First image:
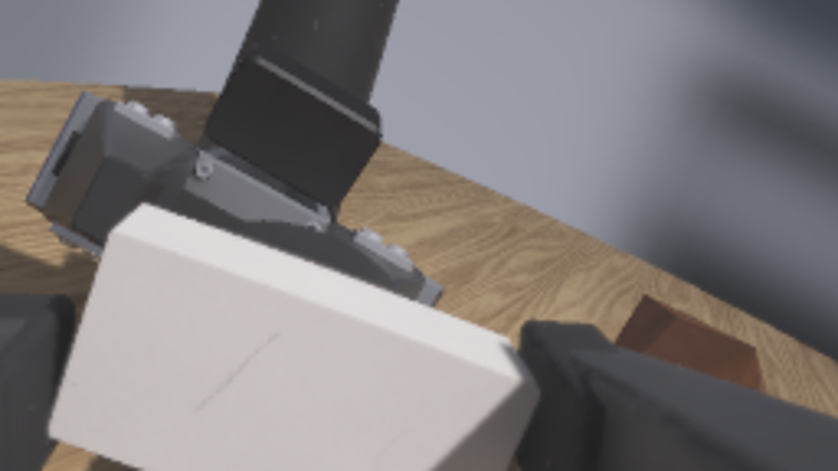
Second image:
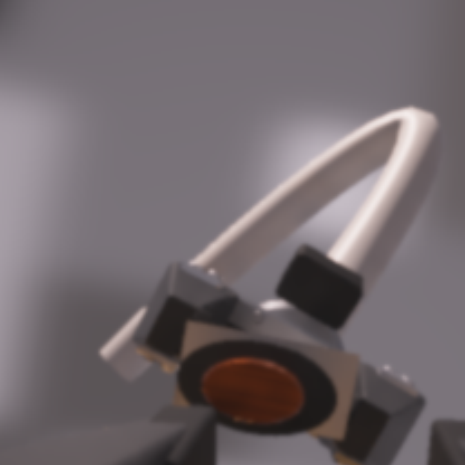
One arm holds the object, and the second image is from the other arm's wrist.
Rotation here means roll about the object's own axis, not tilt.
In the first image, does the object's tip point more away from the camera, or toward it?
away
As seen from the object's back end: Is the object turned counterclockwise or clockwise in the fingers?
clockwise
